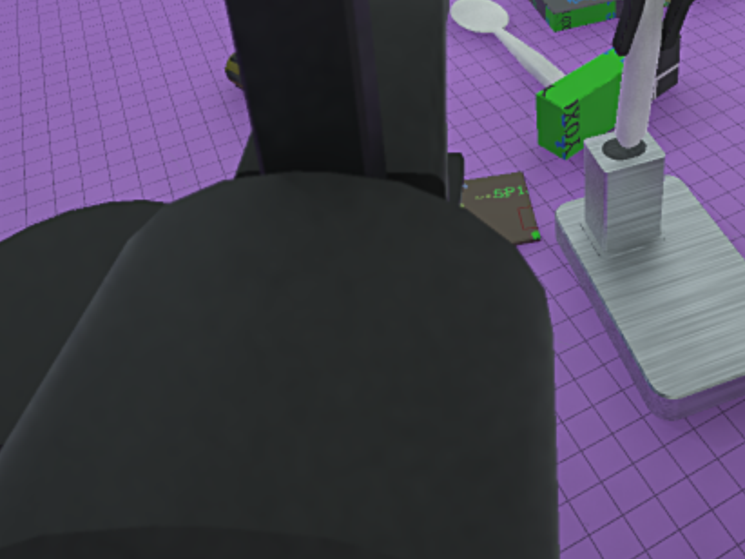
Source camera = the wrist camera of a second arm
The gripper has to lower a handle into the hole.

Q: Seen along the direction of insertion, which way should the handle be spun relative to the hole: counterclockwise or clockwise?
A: It should be spun clockwise.
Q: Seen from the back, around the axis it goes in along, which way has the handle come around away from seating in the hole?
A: Counterclockwise
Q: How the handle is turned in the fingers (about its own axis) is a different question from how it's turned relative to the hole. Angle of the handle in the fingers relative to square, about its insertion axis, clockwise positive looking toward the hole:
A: -20°
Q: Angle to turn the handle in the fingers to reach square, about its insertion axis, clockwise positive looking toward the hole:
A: +20°
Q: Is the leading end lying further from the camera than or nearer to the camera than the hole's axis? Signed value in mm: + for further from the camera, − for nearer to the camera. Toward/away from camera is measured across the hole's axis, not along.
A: -4
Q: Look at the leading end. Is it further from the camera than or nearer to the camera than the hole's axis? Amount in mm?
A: nearer, 4 mm
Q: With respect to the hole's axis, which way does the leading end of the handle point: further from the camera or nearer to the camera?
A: nearer
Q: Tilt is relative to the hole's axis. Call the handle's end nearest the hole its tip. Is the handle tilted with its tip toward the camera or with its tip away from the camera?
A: It's tilted 3° with its tip toward the camera.
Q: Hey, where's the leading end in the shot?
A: [629, 142]
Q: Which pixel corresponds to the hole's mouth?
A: [624, 147]
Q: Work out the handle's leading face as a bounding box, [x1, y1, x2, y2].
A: [619, 137, 638, 147]
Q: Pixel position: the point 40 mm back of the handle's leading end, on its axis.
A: [645, 32]
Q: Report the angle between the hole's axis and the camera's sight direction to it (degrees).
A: 51 degrees
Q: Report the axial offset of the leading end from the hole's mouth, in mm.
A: 5 mm
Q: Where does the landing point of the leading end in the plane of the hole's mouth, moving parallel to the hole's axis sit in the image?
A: [628, 155]
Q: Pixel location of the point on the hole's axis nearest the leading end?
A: [624, 134]
